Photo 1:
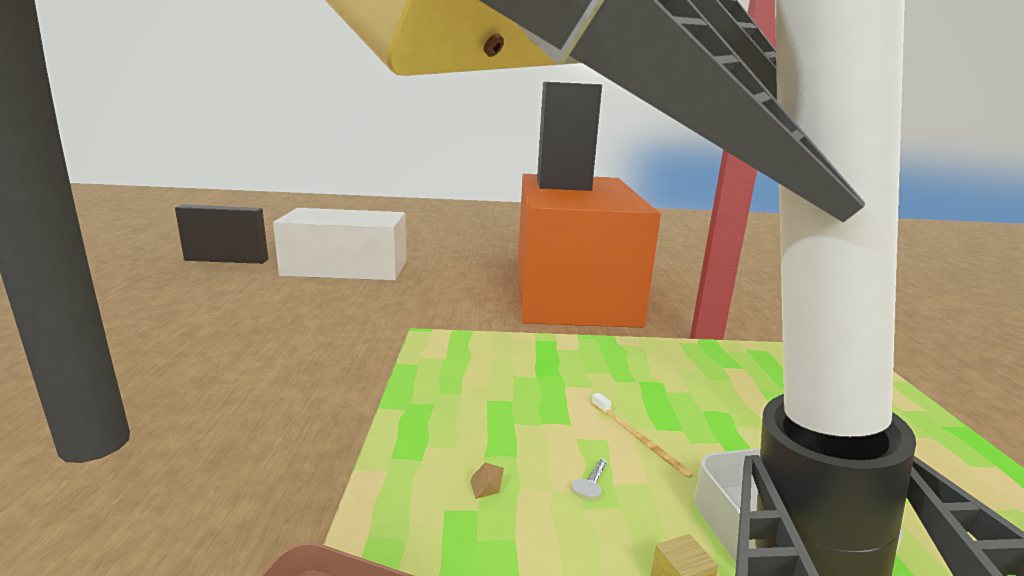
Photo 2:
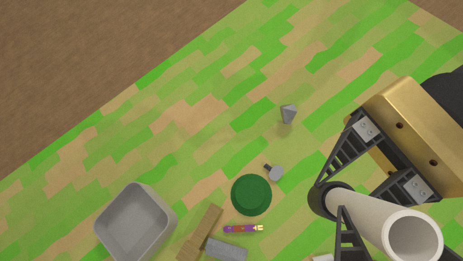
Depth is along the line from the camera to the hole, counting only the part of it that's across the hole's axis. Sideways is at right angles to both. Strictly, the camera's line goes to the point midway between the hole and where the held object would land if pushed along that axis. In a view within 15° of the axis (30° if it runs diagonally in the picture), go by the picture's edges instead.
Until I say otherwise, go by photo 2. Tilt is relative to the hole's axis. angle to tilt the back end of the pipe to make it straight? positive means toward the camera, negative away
-3°
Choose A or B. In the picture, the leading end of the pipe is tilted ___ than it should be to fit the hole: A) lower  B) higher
B
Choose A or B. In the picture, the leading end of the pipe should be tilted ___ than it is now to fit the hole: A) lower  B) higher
A
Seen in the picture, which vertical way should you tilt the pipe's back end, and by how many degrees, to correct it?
Up, 6°
